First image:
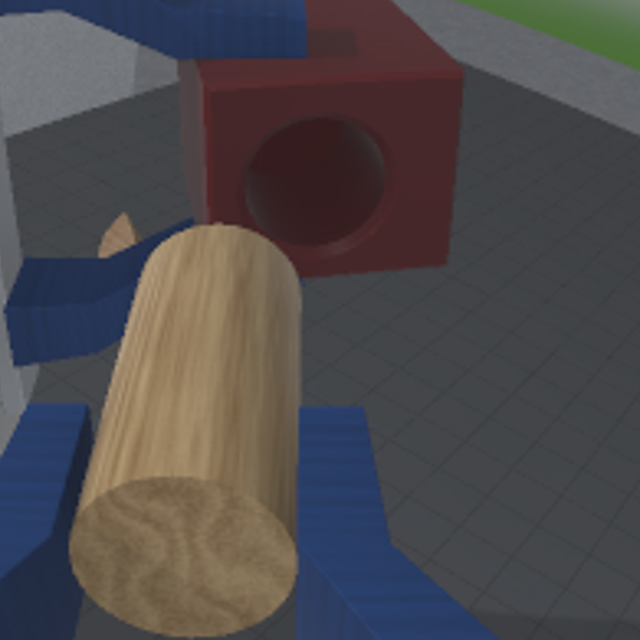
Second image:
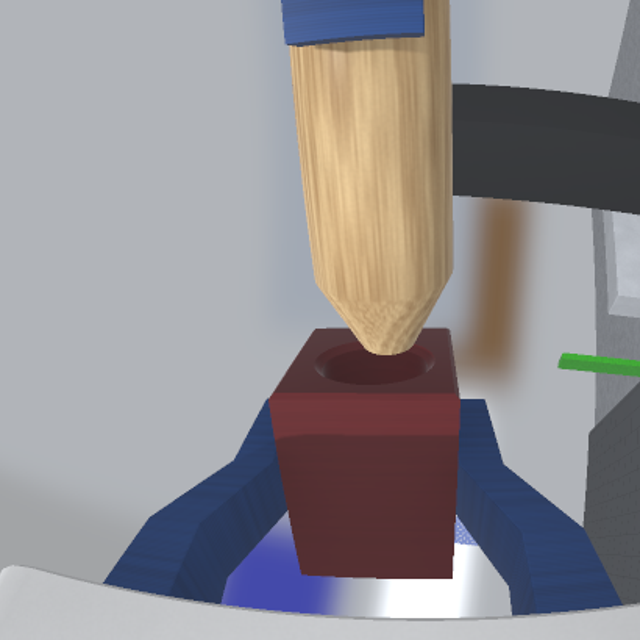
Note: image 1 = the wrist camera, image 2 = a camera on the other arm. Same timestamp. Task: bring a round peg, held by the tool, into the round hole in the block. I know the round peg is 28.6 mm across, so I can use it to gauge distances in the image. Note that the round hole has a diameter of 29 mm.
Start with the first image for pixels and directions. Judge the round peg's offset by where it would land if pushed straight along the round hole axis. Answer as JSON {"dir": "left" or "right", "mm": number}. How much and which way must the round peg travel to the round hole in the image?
{"dir": "right", "mm": 21.2}
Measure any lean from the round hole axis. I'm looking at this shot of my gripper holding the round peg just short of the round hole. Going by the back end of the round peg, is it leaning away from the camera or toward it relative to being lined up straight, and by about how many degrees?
Toward the camera, 5°
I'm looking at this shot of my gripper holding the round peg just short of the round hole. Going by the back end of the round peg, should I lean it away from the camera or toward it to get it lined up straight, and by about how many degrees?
Away from the camera, 5°
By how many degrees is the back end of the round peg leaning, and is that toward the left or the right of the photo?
11°, toward the left.
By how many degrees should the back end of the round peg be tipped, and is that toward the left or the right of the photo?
11°, toward the right.
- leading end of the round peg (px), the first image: (226,251)
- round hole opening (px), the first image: (318,188)
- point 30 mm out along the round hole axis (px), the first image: (354,260)
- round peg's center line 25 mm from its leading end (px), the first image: (216,320)
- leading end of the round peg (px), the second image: (388,340)
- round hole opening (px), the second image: (374,359)
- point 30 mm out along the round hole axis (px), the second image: (370,249)
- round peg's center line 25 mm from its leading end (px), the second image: (381,233)
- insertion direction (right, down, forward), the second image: [0.00, 0.92, 0.40]
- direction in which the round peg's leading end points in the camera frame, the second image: [0.03, 0.81, 0.58]
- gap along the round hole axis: 12.6 mm
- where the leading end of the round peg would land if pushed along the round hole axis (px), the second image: (390,392)
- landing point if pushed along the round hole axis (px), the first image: (217,222)
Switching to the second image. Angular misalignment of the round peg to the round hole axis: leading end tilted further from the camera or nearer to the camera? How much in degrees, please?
12 deg further
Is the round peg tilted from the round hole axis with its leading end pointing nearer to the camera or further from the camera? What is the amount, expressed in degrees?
12 deg further
